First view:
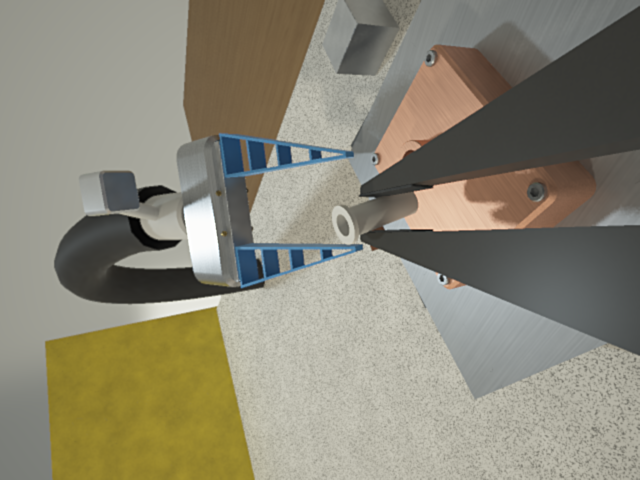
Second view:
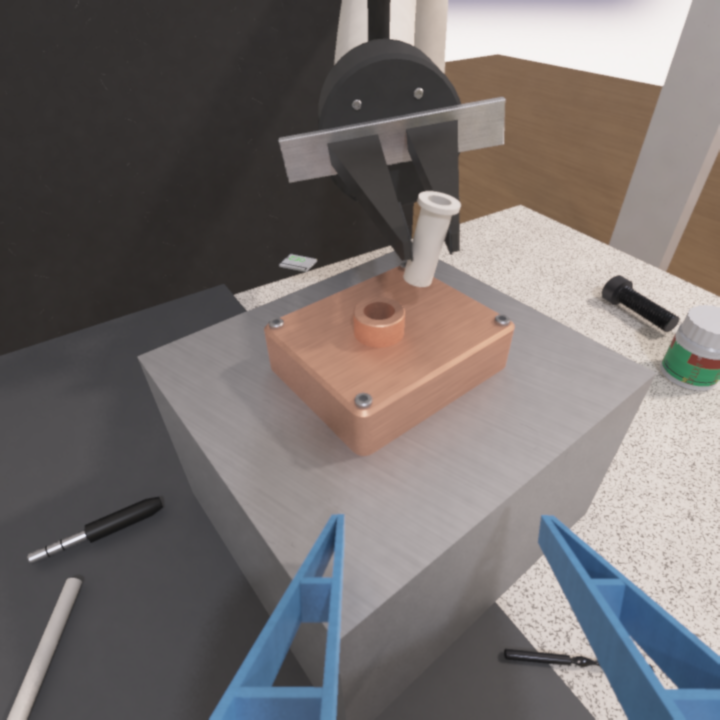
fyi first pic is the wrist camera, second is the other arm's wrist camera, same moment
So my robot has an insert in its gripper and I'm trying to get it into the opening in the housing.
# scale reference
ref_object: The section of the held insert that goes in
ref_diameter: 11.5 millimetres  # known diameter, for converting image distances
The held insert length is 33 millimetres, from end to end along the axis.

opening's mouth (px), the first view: (410, 164)
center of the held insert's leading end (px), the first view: (408, 201)
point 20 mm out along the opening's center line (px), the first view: (372, 166)
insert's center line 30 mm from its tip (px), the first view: (349, 222)
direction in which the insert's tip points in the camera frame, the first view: [0.85, -0.32, 0.41]
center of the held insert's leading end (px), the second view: (417, 279)
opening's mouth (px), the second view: (379, 310)
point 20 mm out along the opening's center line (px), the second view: (379, 266)
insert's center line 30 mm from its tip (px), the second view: (437, 208)
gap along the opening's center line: 9 mm
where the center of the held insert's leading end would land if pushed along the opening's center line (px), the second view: (416, 298)
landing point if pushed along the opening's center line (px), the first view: (425, 199)
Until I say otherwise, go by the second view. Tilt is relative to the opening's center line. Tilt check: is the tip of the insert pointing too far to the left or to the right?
left
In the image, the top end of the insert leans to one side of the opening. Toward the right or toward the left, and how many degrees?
Toward the right, 11°
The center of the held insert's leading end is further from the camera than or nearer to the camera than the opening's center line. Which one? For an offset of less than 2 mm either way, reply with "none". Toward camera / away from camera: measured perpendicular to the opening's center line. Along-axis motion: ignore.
further
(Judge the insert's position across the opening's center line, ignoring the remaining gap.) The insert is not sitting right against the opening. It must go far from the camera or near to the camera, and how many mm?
Near to the camera, by 10 mm.
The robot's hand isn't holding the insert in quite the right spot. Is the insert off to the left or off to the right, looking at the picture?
It's off to the right.
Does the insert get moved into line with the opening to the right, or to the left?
left
